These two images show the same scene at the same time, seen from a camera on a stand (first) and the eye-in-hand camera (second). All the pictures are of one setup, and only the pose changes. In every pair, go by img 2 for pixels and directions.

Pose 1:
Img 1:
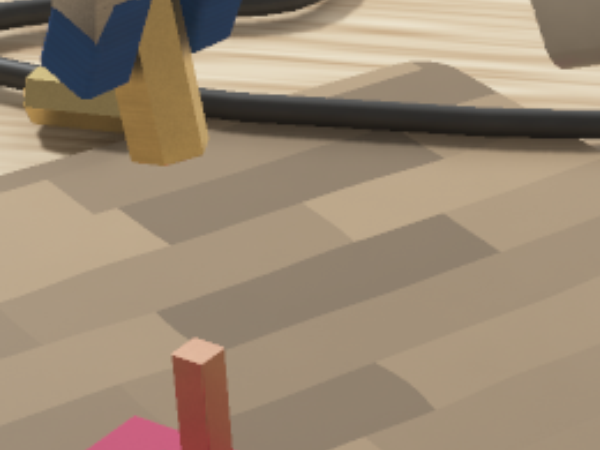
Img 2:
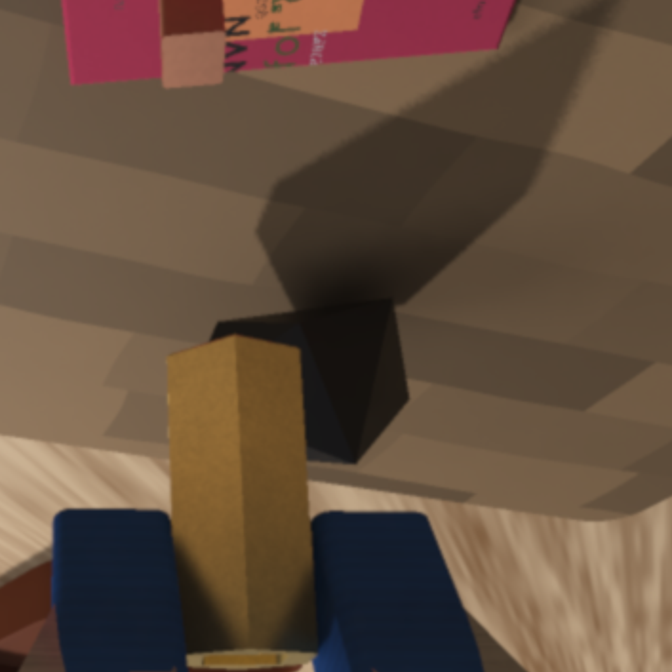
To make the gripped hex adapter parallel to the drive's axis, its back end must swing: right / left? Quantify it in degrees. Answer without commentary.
right, 1°

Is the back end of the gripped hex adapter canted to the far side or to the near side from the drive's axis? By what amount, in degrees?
far side, 9°

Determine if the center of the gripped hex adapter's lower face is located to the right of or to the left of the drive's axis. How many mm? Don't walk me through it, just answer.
right, 1.7 mm

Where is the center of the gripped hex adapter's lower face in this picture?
(230,365)

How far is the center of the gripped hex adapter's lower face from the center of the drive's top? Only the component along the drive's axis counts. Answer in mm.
37.0 mm

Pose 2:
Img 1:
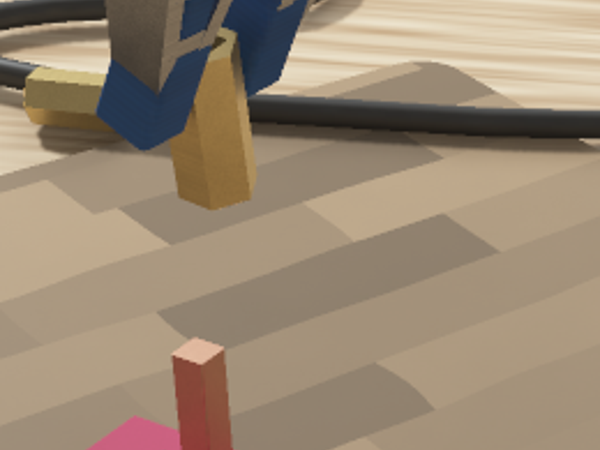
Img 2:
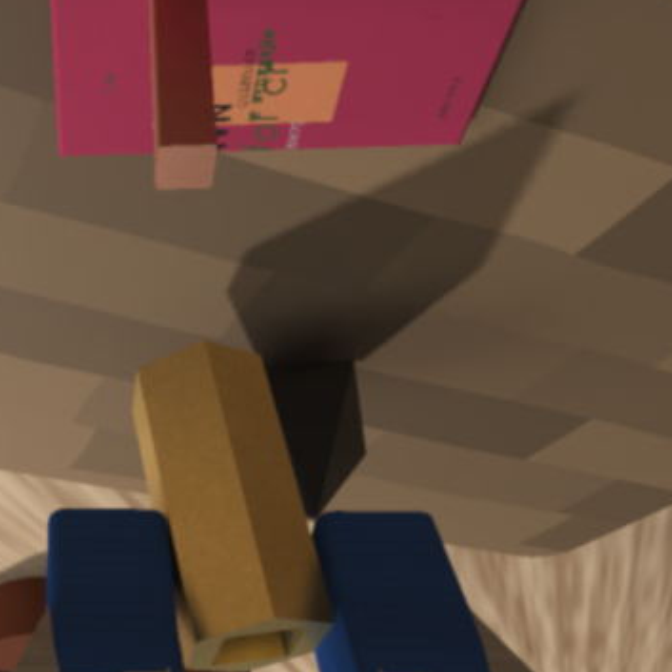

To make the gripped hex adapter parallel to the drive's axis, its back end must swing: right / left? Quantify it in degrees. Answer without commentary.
left, 9°

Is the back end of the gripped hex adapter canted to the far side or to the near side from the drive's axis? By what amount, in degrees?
near side, 2°

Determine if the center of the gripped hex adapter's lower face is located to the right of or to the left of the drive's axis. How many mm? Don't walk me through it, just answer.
left, 0.3 mm

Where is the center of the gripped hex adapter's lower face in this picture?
(193,381)

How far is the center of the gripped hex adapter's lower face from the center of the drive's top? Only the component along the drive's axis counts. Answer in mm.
31.4 mm

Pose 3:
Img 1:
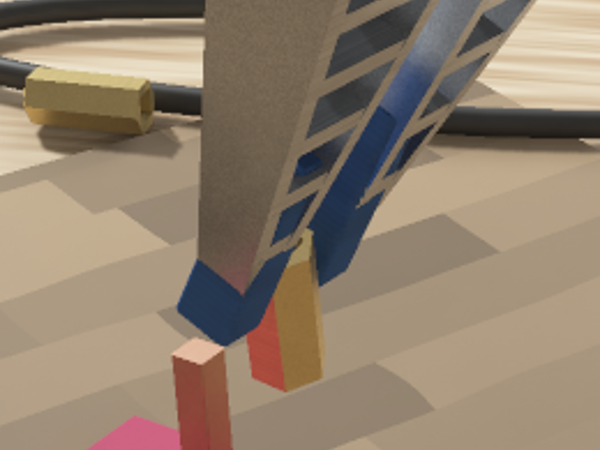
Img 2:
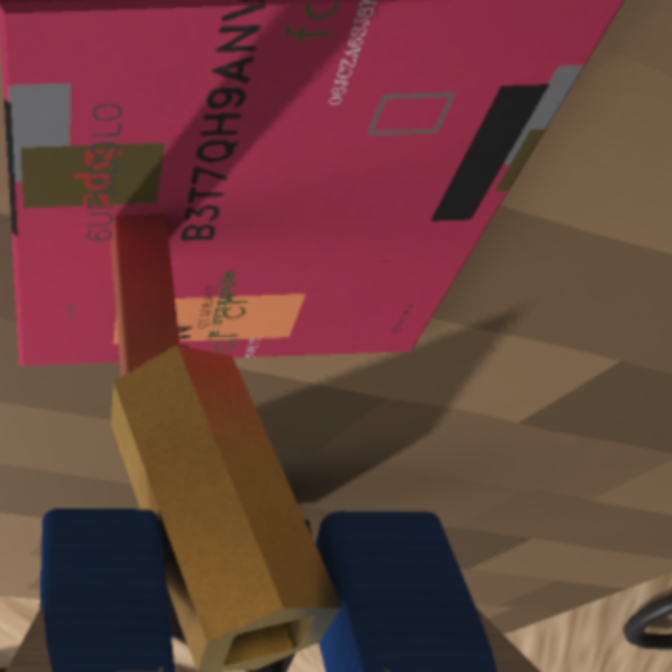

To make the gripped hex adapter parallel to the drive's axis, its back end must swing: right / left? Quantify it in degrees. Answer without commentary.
left, 13°

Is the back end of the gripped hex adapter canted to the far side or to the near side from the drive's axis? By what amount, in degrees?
near side, 4°

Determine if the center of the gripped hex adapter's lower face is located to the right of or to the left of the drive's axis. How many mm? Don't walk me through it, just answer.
right, 1.7 mm

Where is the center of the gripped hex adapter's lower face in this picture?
(169,388)

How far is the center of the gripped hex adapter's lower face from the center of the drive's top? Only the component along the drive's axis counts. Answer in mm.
2.3 mm

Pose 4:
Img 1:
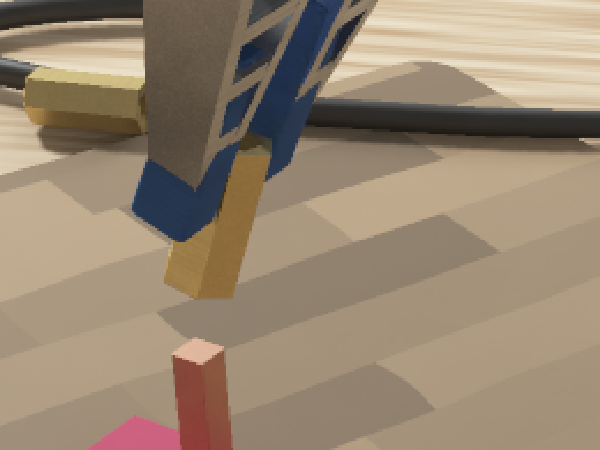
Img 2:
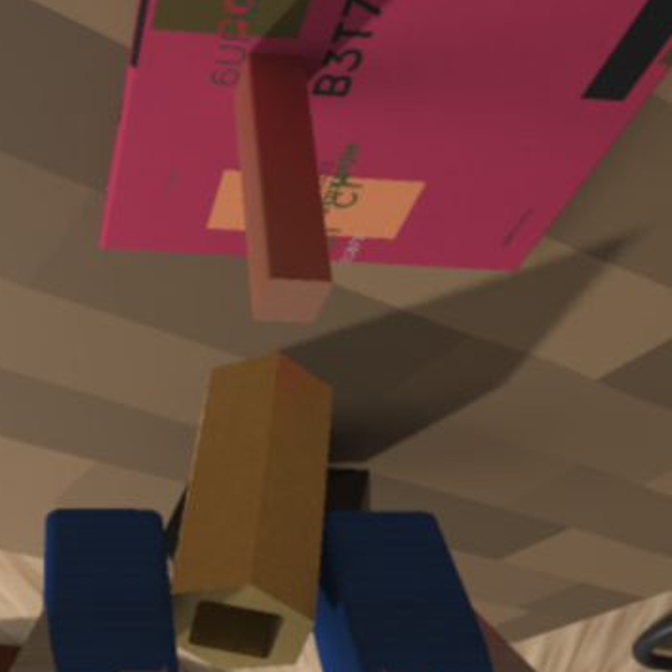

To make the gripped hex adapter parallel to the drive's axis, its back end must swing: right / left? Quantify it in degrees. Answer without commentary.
right, 8°

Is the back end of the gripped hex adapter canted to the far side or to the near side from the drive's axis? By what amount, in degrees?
near side, 16°

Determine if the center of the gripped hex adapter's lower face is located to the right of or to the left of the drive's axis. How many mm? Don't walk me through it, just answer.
left, 3.5 mm

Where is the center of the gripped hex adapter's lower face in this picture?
(264,401)

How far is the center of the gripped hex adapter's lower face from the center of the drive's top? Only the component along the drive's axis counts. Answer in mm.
10.9 mm
